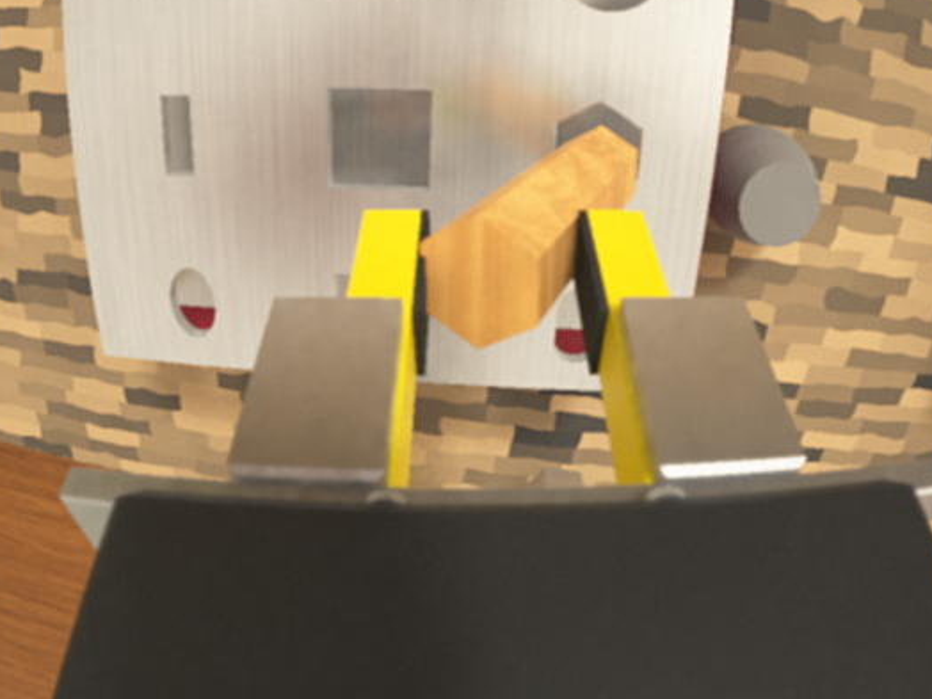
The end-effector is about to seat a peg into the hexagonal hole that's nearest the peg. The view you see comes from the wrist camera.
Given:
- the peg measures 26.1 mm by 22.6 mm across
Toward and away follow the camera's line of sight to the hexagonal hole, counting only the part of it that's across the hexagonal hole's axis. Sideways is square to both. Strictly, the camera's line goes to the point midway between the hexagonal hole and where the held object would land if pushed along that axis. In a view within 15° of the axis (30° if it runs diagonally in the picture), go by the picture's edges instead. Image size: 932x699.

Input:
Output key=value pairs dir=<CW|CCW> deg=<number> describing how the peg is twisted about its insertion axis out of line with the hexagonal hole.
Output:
dir=CCW deg=3

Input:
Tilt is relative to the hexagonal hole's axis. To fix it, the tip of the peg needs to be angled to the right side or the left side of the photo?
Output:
It needs to be angled to the left side.

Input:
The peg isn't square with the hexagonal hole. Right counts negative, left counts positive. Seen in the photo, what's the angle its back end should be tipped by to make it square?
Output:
-17°

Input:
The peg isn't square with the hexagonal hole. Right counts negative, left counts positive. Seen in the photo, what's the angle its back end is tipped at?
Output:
17°

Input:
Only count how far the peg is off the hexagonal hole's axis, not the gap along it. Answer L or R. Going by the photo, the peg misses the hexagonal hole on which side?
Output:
L

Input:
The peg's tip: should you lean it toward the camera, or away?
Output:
toward

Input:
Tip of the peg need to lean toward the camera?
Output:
Yes

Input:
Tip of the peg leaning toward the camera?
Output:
No

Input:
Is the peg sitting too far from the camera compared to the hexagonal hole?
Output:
Yes

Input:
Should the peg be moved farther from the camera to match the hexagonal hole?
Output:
No
